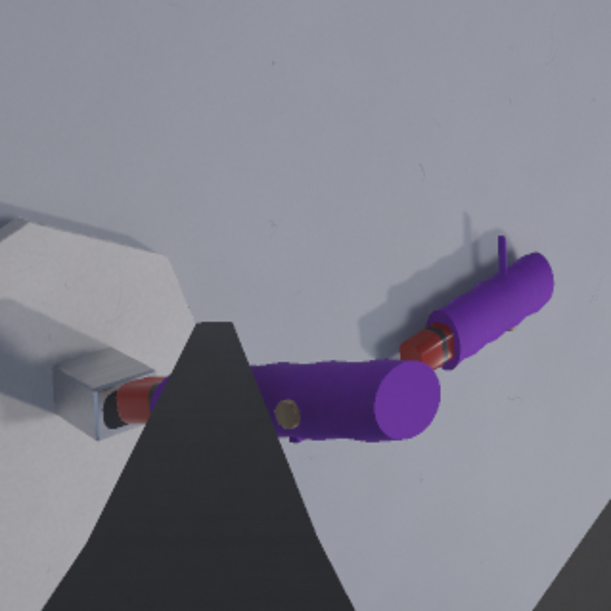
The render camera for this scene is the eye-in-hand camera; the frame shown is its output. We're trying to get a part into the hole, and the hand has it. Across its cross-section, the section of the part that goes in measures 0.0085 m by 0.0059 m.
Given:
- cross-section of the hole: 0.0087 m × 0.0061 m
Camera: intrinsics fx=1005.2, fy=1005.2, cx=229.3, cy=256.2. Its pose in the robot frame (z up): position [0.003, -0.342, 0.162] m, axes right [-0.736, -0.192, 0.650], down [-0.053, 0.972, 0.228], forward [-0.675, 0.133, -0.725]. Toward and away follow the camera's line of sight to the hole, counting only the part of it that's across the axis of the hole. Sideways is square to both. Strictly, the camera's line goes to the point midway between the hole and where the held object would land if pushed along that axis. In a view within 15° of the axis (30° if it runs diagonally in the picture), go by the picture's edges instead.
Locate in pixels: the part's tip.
(138, 400)
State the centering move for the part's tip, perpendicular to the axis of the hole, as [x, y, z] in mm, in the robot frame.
[-0.9, 2.1, 0.0]
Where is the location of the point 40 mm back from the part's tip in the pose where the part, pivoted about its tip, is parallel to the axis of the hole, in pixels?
(340, 514)
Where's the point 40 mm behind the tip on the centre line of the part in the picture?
(364, 399)
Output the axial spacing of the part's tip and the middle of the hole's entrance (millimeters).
3.3 mm
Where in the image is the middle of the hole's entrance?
(127, 405)
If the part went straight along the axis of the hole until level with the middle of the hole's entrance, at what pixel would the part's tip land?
(125, 392)
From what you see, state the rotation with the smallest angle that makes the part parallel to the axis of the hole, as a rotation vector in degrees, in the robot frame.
[-19, 4, 0]
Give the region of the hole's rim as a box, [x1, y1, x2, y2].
[102, 382, 151, 429]
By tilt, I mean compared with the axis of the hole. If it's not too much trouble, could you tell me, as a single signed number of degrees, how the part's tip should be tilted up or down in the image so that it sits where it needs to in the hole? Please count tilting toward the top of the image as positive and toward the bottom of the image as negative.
+19°
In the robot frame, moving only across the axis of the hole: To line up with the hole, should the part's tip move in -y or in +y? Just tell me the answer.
+y
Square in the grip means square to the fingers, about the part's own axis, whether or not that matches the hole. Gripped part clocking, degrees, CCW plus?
-8°
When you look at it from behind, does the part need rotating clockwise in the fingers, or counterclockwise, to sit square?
counterclockwise
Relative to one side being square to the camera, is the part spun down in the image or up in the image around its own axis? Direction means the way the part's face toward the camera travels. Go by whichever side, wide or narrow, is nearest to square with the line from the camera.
down
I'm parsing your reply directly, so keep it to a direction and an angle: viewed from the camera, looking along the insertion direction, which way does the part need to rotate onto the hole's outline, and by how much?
counterclockwise 5°
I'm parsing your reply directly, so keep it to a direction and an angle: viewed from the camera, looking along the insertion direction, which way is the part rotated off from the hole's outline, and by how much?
clockwise 5°
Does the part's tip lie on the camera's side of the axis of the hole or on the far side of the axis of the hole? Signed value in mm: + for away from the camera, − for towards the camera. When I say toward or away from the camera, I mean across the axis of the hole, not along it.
-1.7
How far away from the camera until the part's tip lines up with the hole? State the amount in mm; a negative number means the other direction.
1.7
